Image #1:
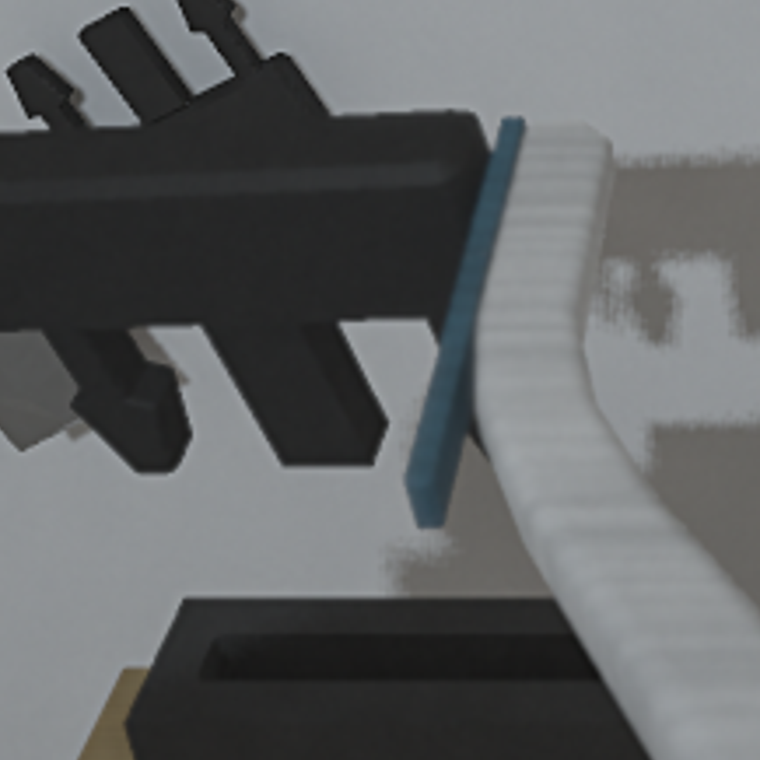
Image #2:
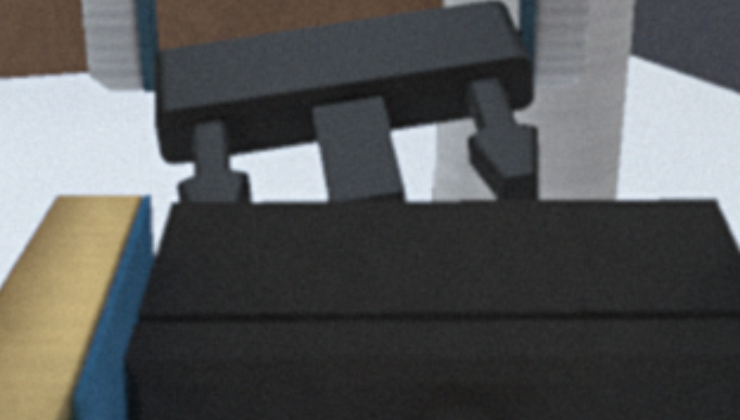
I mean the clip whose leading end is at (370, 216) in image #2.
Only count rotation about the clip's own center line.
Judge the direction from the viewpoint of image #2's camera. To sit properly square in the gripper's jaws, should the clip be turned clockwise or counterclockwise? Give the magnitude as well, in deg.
Clockwise, 5°
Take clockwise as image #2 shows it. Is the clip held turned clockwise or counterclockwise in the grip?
Counterclockwise
